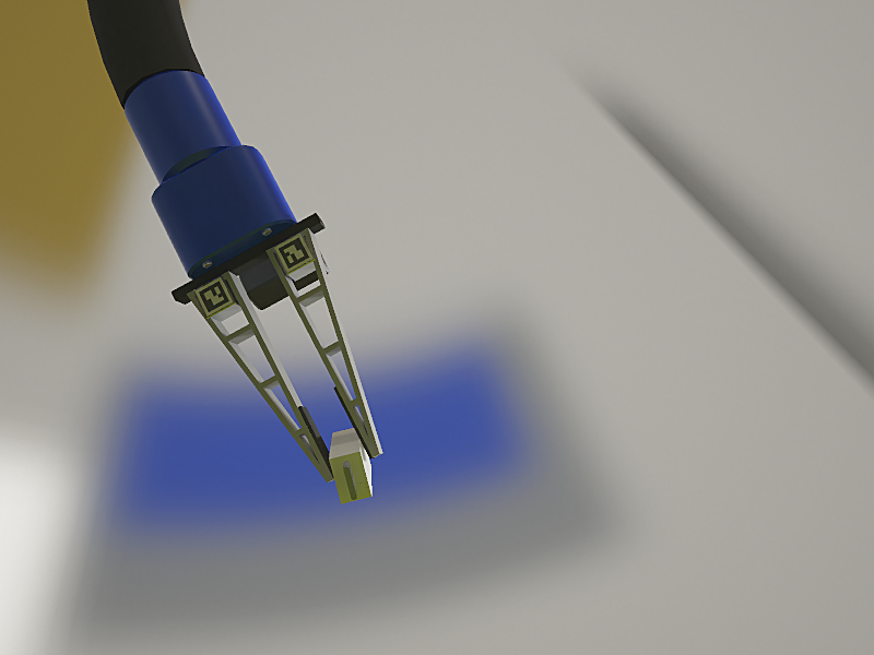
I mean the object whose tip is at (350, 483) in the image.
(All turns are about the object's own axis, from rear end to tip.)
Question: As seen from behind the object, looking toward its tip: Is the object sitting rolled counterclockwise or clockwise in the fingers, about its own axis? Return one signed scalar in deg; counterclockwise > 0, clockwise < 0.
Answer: +15
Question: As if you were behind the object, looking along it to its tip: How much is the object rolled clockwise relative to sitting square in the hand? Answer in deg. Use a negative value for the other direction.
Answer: -15
